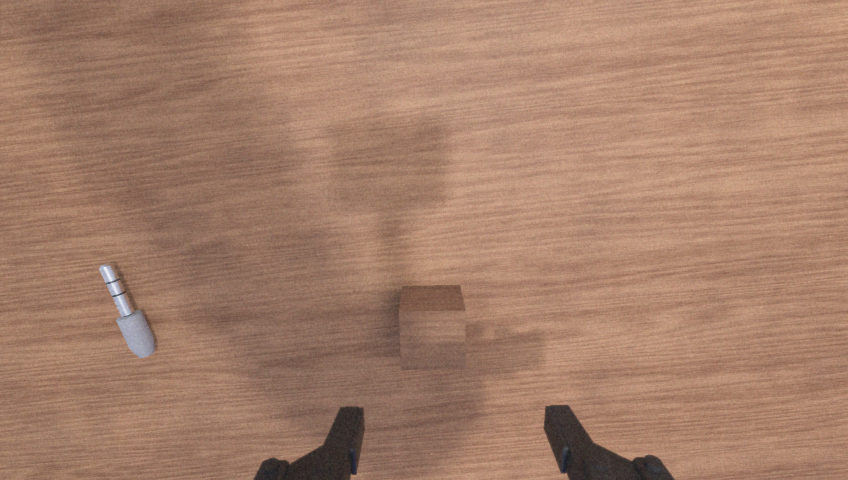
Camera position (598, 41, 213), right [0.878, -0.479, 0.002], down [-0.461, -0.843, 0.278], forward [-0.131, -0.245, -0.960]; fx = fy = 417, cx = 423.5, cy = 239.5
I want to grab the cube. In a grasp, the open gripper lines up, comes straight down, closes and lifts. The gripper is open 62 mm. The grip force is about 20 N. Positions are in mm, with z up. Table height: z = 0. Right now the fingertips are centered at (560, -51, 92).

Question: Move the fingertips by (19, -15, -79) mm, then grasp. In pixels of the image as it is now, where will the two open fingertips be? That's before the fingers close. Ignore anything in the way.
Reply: (430, 321) and (547, 320)

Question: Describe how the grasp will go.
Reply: A finger hits the cube on the way in.

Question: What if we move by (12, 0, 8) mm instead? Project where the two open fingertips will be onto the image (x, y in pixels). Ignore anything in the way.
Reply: (394, 419) and (586, 417)

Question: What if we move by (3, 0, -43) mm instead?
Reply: (383, 348) and (523, 347)

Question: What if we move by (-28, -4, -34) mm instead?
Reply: (325, 397) and (467, 396)
